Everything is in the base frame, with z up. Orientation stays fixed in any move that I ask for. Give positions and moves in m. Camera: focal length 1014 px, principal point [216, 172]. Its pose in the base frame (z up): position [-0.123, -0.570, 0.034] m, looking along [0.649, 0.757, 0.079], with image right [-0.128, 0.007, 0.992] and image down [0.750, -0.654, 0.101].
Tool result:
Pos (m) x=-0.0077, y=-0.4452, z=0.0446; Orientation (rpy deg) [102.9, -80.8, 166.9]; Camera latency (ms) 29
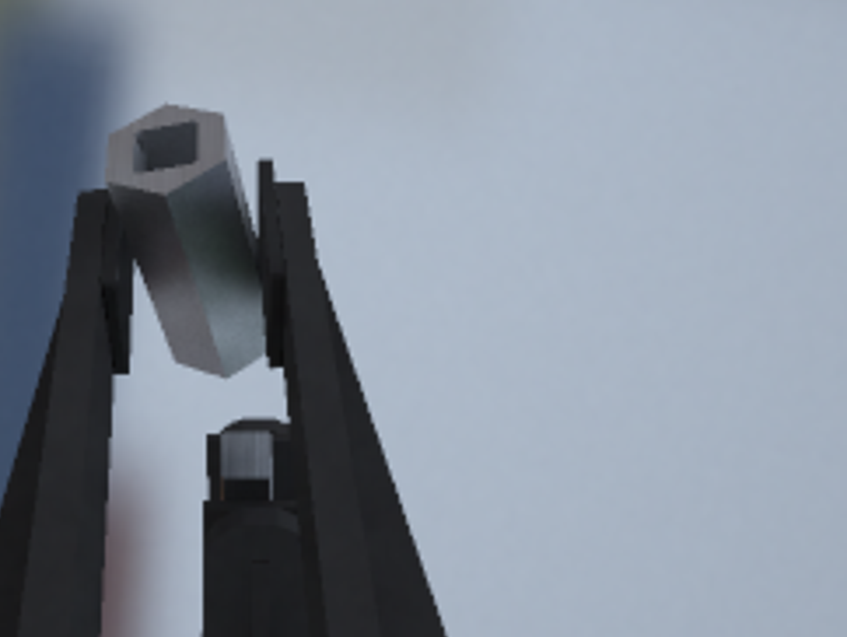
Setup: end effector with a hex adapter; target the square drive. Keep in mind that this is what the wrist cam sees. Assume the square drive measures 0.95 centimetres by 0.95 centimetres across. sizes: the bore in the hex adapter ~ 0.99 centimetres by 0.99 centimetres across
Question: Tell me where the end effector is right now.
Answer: x=-0.0077, y=-0.4452, z=0.0446

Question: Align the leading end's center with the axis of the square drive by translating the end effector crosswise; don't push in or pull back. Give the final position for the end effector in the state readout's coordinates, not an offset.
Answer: x=-0.0082, y=-0.4568, z=0.0479
